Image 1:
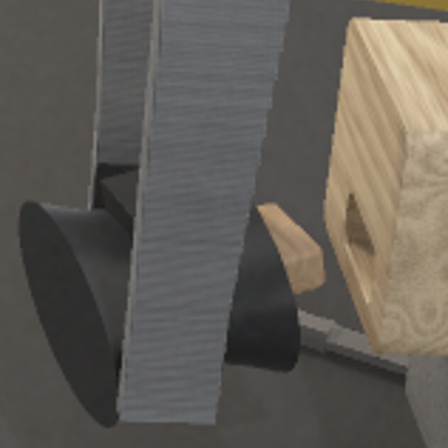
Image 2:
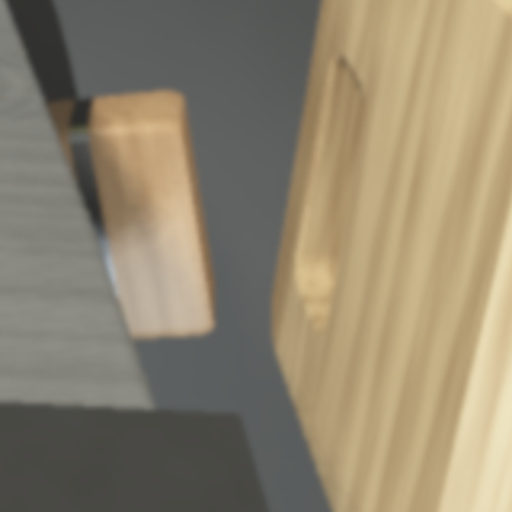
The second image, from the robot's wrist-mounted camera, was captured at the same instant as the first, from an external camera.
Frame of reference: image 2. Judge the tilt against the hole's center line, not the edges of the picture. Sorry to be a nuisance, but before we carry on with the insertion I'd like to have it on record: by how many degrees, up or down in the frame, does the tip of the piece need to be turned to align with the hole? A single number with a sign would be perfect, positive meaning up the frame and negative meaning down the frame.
-7°
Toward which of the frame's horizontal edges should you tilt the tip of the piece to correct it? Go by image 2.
Toward the bottom edge
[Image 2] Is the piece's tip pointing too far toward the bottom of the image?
No
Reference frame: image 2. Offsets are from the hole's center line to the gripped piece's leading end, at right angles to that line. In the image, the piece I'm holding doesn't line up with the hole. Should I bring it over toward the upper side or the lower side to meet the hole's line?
upper
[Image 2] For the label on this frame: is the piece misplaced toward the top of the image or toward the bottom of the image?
Bottom
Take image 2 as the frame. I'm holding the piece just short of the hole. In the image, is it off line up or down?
down
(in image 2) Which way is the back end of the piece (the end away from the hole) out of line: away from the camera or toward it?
Away from the camera
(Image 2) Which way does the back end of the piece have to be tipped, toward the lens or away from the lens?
Toward the lens
